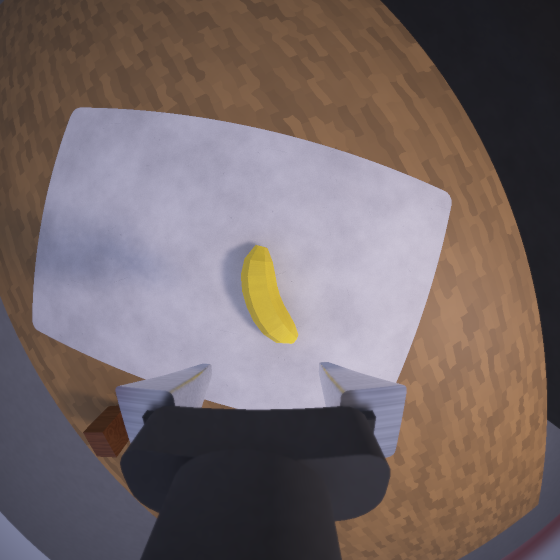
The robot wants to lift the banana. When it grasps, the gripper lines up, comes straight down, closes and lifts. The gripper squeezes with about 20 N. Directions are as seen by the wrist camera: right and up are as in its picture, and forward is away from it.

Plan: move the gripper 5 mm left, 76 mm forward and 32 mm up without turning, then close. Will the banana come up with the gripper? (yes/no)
no

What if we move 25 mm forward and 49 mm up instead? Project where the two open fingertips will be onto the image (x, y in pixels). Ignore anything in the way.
(218, 283) and (314, 281)

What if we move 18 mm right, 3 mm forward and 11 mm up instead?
(242, 350) and (349, 346)

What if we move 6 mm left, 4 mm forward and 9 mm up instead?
(202, 351) and (307, 350)

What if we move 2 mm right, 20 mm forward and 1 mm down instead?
(221, 361) and (317, 359)

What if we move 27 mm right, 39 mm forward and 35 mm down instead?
(263, 399) and (346, 395)

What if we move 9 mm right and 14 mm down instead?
(228, 392) and (334, 389)

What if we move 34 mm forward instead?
(222, 354) and (312, 353)

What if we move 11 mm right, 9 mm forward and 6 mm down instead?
(233, 375) and (334, 372)
